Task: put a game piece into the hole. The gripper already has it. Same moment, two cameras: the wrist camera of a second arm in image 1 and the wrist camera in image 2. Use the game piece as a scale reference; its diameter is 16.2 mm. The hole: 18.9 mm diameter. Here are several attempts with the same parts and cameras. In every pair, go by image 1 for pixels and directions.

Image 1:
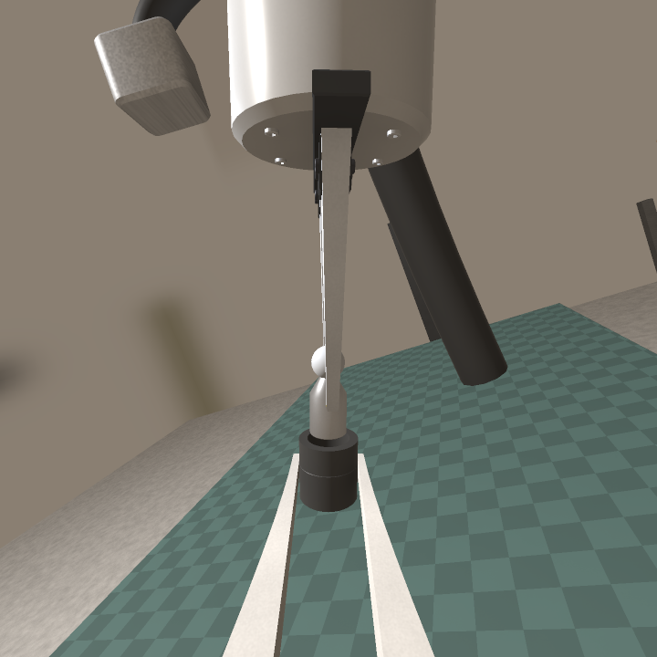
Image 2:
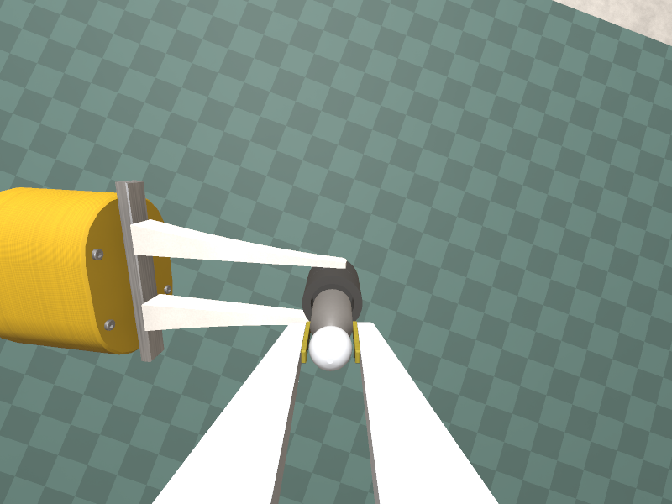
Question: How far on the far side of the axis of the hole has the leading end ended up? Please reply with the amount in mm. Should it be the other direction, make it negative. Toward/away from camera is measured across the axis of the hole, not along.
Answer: 0.0
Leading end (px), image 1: (328, 432)
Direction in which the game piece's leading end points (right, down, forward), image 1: [0.00, 0.99, 0.15]
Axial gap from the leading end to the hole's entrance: 2.4 mm

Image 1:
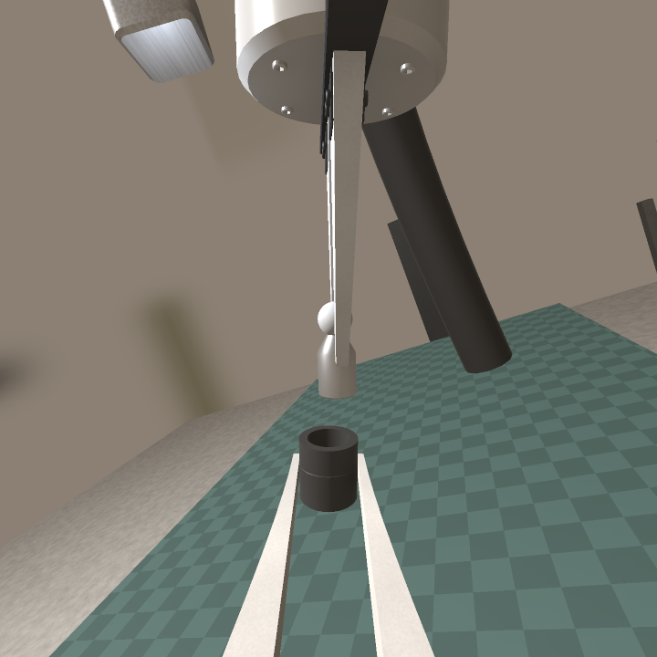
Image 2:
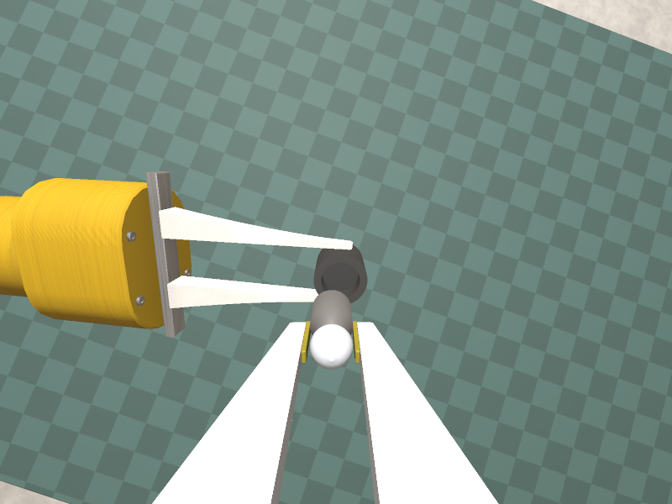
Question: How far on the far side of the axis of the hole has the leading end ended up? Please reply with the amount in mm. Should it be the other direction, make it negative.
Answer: -3.8
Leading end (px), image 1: (337, 393)
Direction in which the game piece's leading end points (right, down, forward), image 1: [0.04, 0.99, 0.13]
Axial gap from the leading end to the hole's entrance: 21.6 mm
